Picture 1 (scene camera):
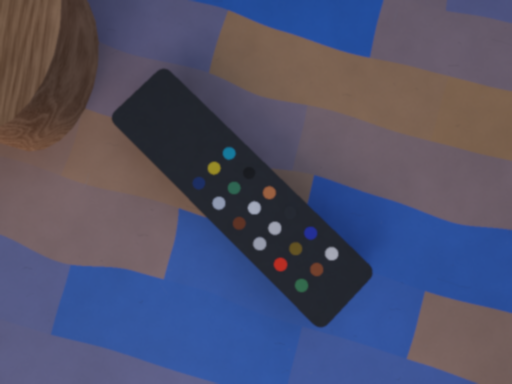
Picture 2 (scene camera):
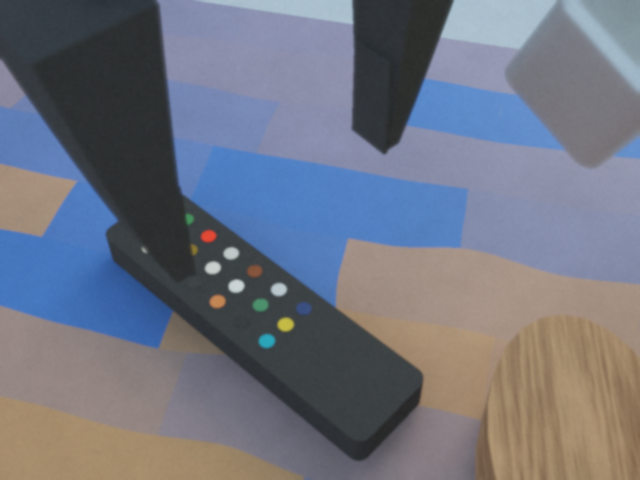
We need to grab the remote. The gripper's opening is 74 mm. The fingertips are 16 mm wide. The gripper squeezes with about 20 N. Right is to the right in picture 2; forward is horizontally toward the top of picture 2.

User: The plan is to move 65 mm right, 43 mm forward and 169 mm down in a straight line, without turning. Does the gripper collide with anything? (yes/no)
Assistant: yes
